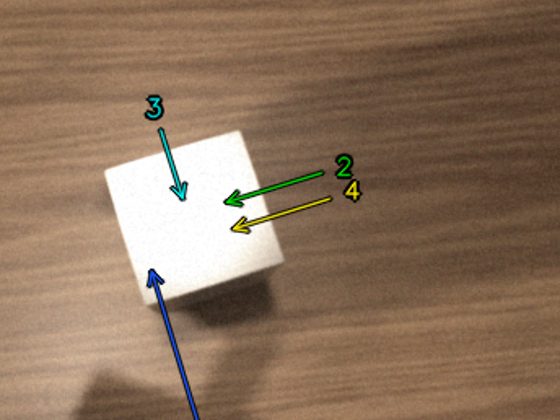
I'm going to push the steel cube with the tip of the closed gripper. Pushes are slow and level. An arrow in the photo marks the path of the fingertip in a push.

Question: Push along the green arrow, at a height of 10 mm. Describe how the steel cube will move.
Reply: It slides, and turns counterclockwise by about 20° (seen from above).
